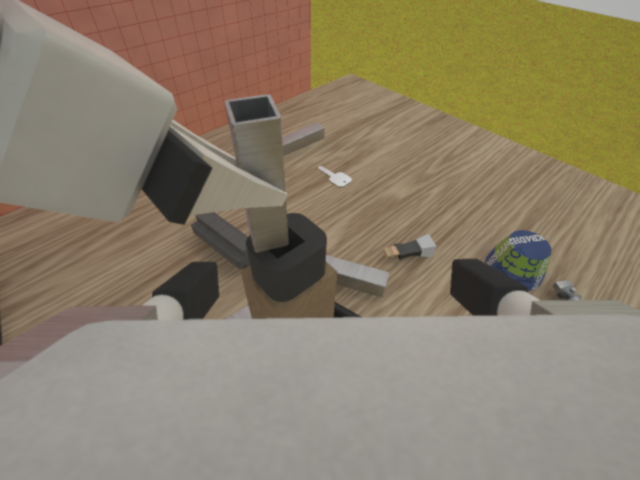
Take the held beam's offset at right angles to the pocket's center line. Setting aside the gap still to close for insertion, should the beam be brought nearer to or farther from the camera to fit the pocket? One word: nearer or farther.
farther
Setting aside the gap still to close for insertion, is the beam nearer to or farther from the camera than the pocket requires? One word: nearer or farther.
nearer
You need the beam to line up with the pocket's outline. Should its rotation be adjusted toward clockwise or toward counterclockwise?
It should be adjusted toward counterclockwise.
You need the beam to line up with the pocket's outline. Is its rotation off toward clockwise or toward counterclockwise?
It's off toward clockwise.
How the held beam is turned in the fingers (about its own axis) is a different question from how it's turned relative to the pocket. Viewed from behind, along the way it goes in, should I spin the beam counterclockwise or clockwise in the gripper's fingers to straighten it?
counterclockwise
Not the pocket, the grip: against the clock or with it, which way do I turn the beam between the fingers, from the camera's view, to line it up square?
against
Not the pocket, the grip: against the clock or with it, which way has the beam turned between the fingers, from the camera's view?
with
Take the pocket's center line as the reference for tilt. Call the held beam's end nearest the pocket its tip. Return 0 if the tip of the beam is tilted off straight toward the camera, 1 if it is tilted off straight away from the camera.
1
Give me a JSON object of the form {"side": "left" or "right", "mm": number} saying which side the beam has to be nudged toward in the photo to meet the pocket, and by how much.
{"side": "right", "mm": 7.1}
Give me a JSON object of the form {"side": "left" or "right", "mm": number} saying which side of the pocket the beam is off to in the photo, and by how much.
{"side": "left", "mm": 7.1}
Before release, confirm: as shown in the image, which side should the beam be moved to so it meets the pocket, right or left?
Right
